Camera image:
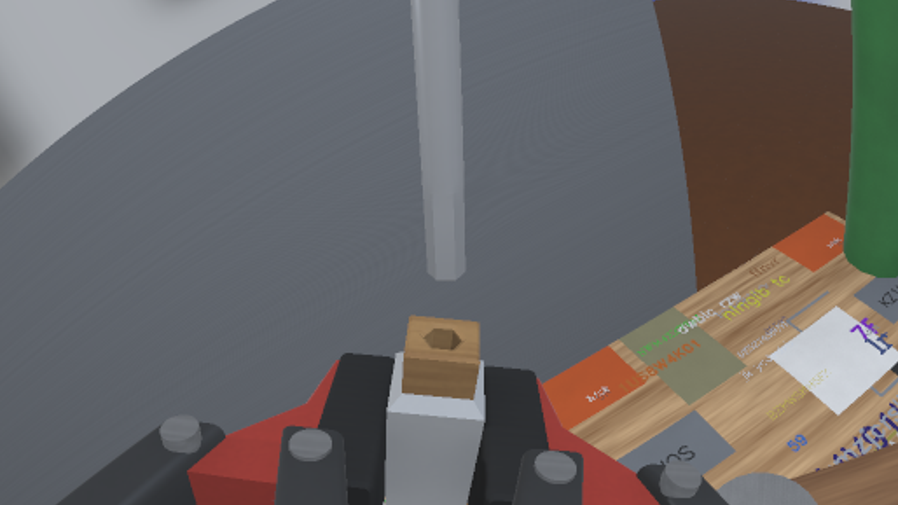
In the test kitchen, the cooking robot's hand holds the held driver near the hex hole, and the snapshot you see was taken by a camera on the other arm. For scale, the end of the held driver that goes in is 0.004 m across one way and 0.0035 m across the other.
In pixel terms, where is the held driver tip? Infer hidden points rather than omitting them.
(446, 273)
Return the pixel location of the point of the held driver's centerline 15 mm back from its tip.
(441, 138)
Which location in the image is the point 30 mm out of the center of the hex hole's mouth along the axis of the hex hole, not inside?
(472, 63)
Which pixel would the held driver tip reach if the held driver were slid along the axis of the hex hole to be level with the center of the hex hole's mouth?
(440, 327)
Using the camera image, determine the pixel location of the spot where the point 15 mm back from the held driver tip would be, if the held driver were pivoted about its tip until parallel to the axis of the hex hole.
(460, 139)
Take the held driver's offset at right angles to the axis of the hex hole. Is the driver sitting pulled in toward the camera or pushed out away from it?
Pushed out away from the camera, 1.6 mm.
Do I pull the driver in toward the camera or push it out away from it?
Pull it in toward the camera, 1.6 mm.
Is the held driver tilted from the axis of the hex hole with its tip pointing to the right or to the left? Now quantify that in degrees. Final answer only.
6.8 degrees right
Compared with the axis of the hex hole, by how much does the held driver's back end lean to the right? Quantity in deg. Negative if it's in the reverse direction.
-6.8
